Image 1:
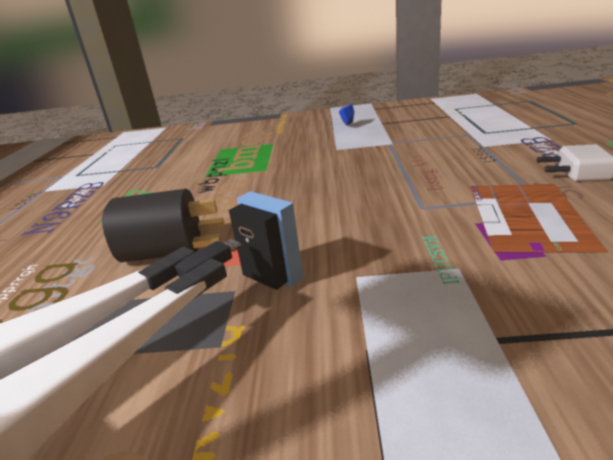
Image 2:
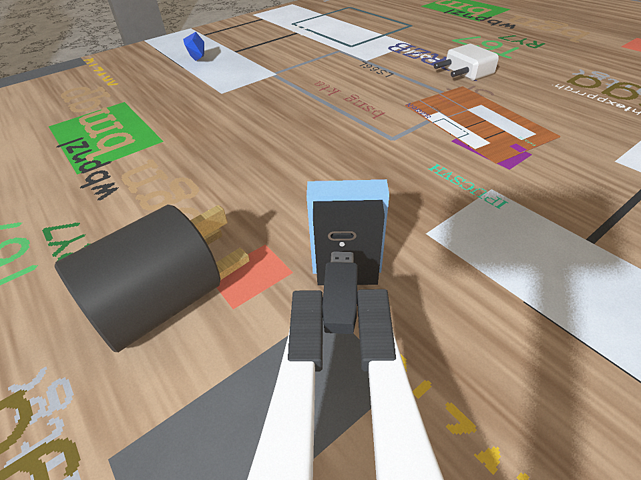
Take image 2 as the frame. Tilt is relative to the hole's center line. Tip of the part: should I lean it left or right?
Left.
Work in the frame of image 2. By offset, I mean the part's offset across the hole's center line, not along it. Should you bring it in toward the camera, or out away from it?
In toward the camera
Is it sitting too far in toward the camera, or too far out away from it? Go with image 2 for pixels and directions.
Too far out away from it
